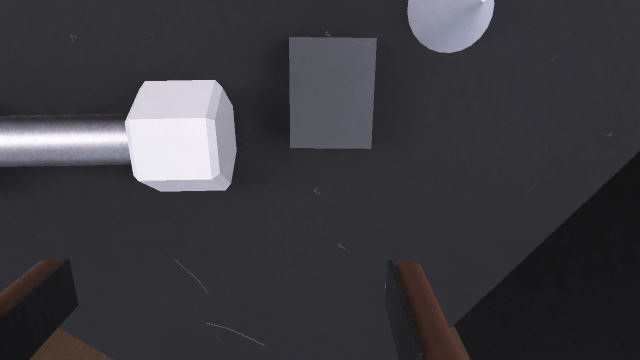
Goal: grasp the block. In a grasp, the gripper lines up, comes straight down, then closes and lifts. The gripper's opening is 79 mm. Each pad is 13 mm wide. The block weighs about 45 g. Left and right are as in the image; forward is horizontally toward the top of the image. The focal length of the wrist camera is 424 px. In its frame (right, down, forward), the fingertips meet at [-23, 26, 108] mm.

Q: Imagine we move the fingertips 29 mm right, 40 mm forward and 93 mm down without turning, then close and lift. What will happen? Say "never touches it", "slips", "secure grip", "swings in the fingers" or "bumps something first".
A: never touches it
